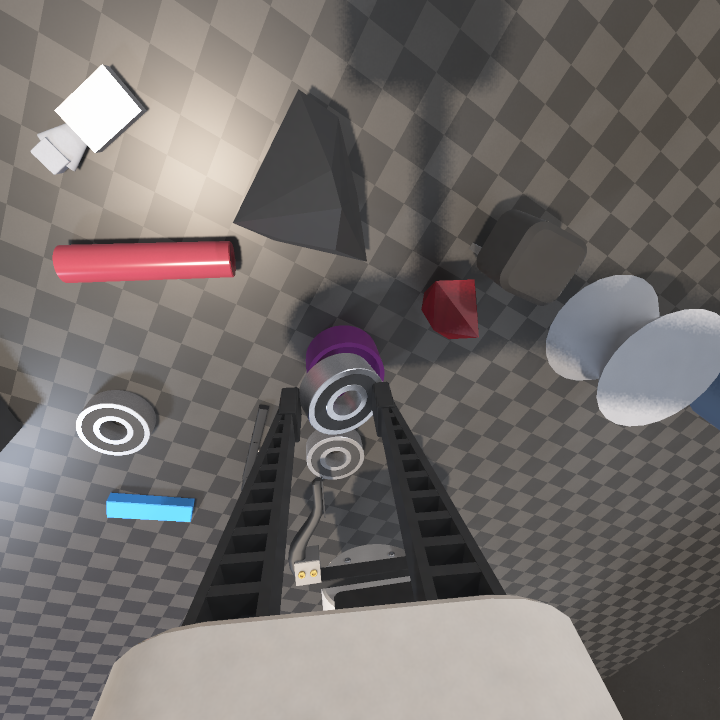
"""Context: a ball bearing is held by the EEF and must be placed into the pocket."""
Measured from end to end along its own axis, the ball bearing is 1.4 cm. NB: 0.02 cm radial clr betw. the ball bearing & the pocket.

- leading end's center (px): [336, 386]
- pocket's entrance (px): [346, 377]
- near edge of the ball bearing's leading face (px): [331, 355]
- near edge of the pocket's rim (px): [340, 347]
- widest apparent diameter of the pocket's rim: 69 px
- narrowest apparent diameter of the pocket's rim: 57 px
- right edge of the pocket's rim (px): [379, 370]
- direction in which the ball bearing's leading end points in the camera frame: [-0.44, -0.54, 0.72]
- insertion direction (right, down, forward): [-0.15, -0.50, 0.85]
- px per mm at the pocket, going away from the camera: 1.4
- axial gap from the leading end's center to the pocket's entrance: 0.0292 m
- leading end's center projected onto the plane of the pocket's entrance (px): [331, 359]
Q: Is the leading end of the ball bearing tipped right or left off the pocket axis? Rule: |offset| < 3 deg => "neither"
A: left
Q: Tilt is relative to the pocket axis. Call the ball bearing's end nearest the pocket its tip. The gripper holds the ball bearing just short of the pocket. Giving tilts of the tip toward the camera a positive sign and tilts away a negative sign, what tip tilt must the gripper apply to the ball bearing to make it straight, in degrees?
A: -8°
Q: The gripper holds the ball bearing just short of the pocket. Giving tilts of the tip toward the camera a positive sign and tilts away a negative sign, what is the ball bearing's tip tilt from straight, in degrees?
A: +8°
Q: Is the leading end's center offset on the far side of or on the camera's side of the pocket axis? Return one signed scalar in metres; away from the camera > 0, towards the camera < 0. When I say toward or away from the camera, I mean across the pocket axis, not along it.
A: -0.0146
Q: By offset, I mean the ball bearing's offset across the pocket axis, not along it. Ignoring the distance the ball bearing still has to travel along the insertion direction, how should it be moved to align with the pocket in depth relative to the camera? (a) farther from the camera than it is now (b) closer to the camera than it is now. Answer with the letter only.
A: a
